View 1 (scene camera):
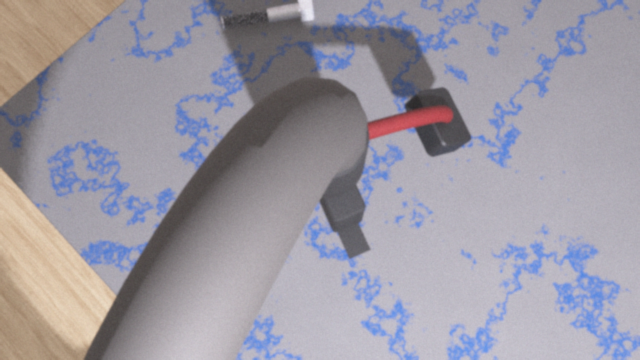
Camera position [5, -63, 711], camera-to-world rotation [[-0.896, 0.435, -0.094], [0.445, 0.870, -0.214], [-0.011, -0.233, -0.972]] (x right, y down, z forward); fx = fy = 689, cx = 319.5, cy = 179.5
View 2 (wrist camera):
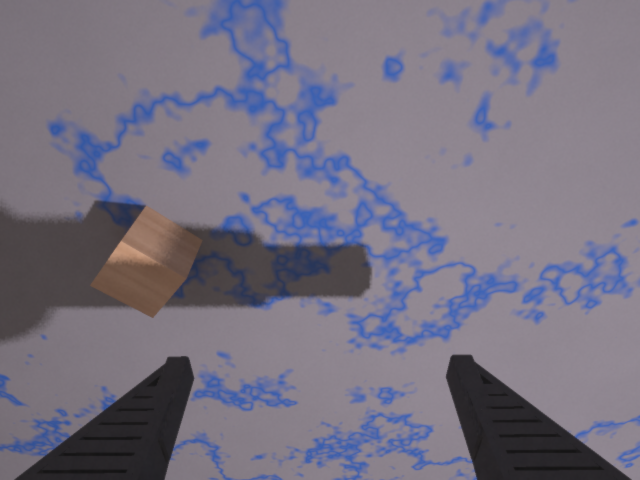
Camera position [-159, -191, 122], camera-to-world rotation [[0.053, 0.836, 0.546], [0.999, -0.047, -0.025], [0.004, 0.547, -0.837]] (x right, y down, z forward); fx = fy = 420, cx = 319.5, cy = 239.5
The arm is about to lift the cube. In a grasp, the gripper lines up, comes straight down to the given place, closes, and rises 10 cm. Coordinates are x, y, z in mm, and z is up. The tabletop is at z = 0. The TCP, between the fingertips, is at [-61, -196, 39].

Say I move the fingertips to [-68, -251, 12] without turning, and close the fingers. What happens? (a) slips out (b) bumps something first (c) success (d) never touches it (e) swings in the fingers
a
